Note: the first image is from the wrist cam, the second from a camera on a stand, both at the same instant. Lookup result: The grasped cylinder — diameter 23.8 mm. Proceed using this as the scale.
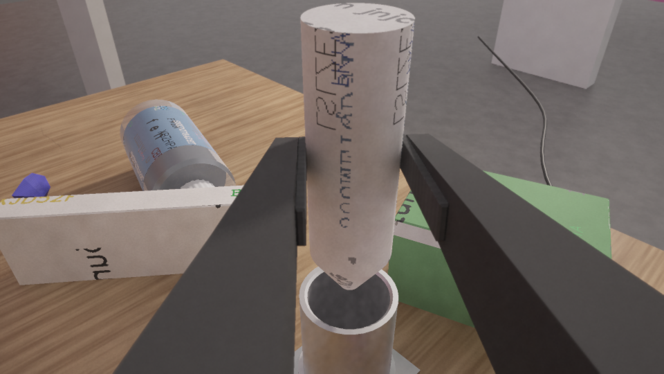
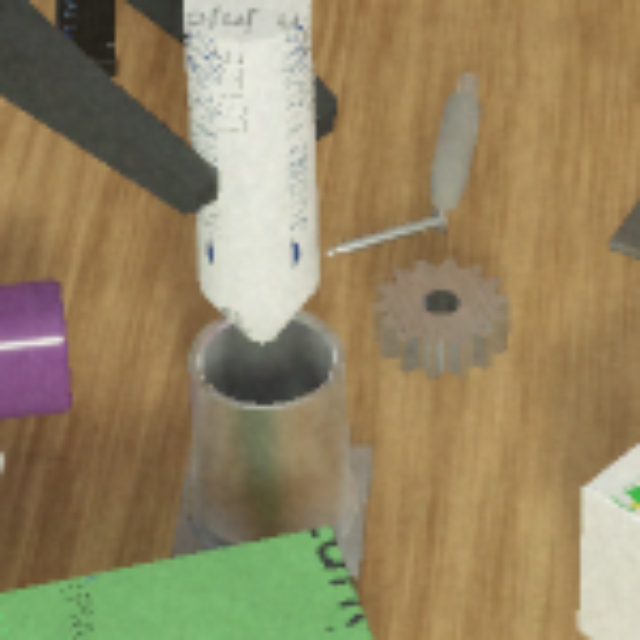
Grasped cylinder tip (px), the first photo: (349, 282)
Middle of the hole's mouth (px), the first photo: (348, 293)
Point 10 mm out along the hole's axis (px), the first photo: (349, 270)
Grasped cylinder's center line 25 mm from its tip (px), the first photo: (351, 219)
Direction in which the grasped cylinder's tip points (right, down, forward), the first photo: [0.00, 0.82, 0.57]
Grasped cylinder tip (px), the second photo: (262, 332)
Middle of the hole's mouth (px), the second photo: (266, 357)
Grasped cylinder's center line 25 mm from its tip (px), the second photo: (257, 233)
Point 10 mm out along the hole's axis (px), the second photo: (265, 318)
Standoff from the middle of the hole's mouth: 5.9 mm
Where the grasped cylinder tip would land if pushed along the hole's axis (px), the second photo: (263, 355)
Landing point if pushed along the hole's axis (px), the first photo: (349, 295)

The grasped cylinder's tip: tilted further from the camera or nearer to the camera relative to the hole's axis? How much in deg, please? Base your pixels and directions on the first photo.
0°

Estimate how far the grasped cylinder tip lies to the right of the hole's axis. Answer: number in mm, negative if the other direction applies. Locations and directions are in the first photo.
0.2

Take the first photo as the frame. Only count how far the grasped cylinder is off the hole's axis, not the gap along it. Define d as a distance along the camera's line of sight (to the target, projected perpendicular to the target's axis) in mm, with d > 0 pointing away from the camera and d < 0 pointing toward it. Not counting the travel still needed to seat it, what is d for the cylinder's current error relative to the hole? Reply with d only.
-1.0

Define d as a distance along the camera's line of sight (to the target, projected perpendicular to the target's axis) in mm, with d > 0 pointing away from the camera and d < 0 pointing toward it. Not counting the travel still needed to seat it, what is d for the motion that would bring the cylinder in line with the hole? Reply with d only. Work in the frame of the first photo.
1.0
